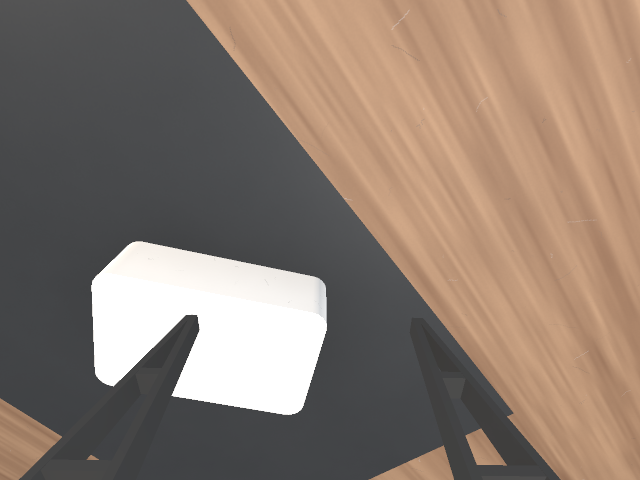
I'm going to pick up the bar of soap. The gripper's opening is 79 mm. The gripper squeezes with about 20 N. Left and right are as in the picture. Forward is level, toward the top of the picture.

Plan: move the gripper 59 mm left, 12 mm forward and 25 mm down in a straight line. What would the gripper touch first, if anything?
The bar of soap
